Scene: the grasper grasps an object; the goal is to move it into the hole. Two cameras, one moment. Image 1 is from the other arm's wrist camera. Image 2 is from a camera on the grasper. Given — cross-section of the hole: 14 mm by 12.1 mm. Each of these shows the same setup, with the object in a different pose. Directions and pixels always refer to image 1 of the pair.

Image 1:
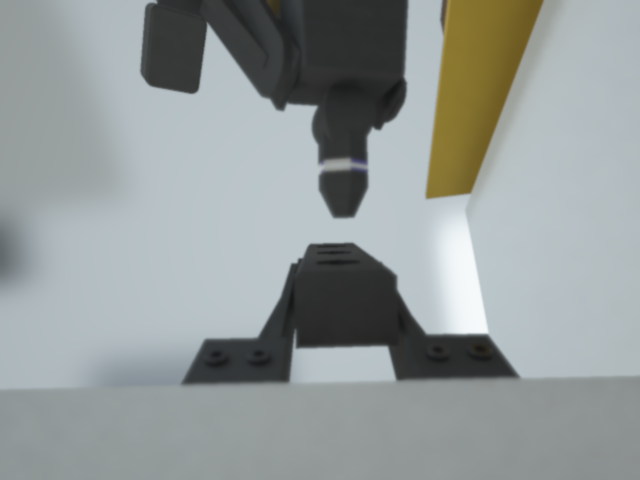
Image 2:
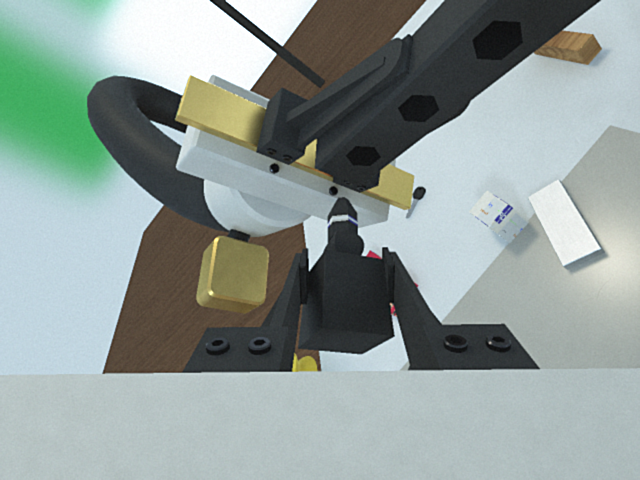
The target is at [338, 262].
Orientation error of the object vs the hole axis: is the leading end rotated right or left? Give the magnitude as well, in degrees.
0 deg
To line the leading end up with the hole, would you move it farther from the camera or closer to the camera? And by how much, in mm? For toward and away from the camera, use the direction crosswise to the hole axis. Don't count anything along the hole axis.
farther, 15.5 mm
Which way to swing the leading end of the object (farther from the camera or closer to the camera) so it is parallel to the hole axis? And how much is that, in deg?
farther, 3 deg
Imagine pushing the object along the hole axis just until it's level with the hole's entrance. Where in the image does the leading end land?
[344, 269]

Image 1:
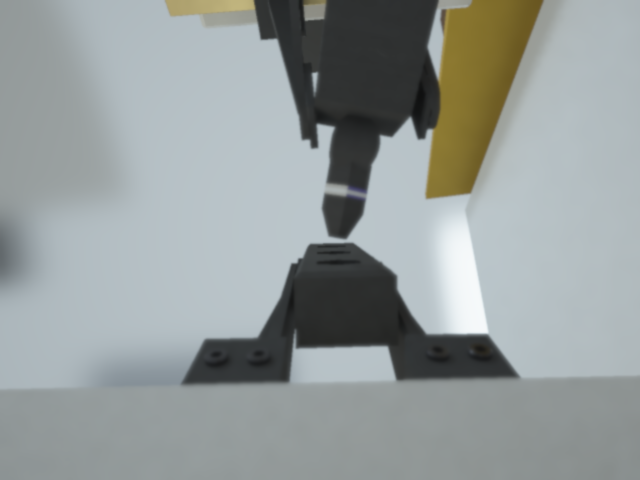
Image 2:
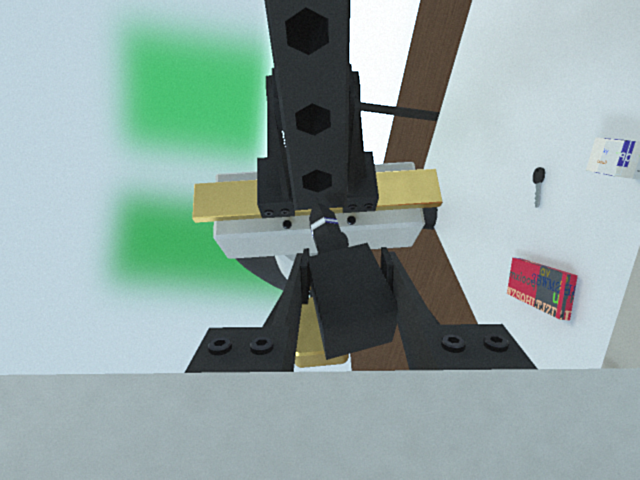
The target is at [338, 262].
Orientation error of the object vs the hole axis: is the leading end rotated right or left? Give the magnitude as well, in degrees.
left, 11 deg
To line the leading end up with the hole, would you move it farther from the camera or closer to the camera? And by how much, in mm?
farther, 8.1 mm
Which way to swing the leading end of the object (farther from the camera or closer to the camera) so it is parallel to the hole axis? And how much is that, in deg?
farther, 1 deg
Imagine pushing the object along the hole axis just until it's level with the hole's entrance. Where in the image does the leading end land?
[337, 265]

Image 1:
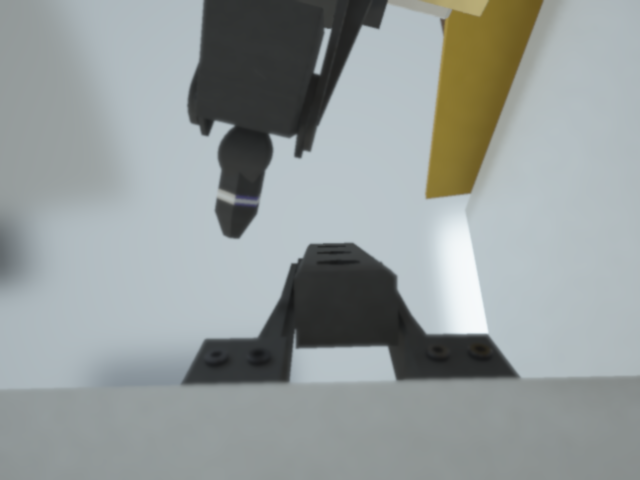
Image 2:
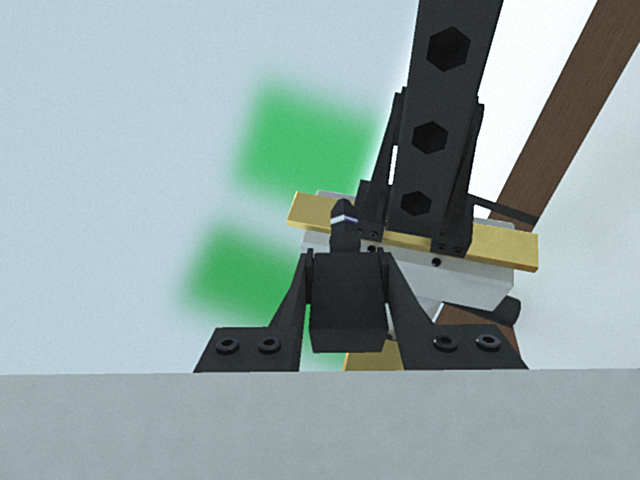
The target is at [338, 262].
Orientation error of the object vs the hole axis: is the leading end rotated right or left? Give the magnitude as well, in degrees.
left, 13 deg
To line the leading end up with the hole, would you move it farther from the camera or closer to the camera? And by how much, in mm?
closer, 3.9 mm
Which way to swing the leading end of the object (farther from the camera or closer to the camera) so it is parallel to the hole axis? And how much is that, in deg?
closer, 16 deg
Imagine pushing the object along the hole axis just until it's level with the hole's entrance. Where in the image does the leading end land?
[233, 264]
